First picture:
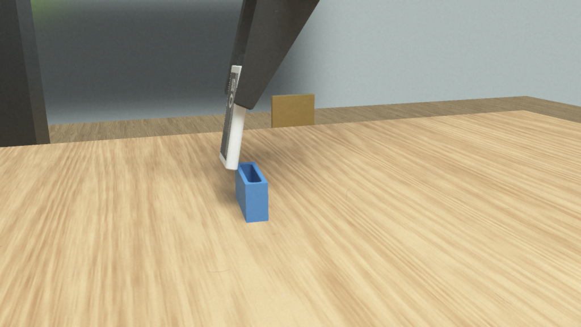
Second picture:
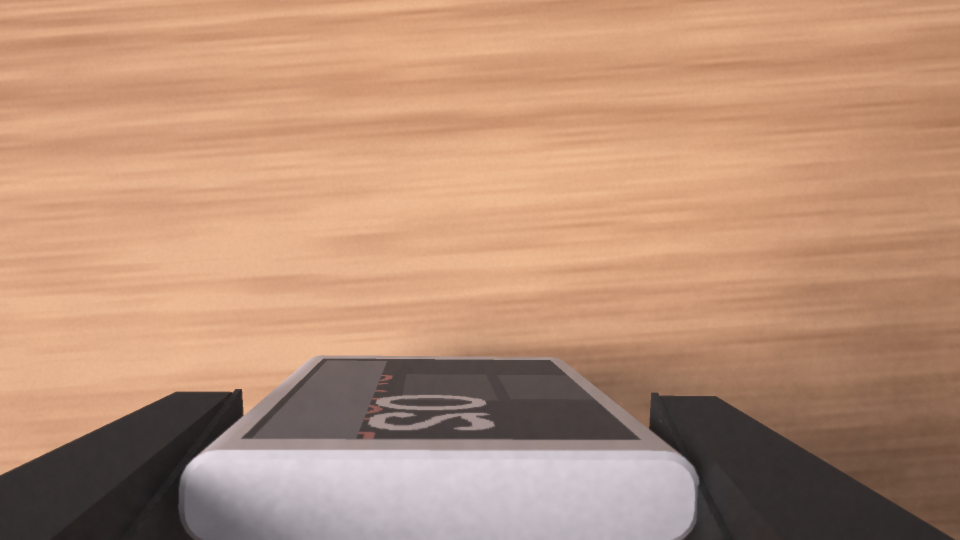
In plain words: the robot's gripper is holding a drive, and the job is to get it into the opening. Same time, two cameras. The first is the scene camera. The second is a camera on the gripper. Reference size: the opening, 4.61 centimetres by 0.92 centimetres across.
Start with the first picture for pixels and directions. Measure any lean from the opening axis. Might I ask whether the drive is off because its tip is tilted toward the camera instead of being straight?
Yes
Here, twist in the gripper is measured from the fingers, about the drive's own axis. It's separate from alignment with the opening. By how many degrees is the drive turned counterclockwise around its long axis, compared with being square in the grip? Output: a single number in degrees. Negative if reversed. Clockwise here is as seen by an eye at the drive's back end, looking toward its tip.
0
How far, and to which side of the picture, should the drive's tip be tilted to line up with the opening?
10° to the right
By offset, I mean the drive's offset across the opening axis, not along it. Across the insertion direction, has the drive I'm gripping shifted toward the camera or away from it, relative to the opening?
It has shifted away from the camera.
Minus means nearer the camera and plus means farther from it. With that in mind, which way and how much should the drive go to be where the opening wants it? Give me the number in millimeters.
-11.5 mm
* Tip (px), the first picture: (227, 163)
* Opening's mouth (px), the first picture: (250, 172)
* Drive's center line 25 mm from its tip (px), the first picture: (232, 129)
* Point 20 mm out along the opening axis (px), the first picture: (249, 145)
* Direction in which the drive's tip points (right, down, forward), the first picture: [-0.16, 0.97, 0.16]
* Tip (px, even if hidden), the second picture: (437, 380)
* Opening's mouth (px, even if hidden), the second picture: (357, 465)
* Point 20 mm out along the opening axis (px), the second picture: (336, 473)
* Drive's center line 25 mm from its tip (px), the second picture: (438, 407)
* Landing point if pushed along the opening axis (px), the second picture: (438, 381)
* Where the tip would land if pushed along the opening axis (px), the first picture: (228, 168)
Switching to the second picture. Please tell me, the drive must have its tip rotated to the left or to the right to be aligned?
To the right.
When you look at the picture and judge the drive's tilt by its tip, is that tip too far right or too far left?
The tip is too far left.
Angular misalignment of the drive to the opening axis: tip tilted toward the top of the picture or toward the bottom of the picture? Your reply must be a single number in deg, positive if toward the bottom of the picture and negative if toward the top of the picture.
-11
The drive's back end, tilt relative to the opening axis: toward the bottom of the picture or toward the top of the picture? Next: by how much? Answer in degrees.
11° down
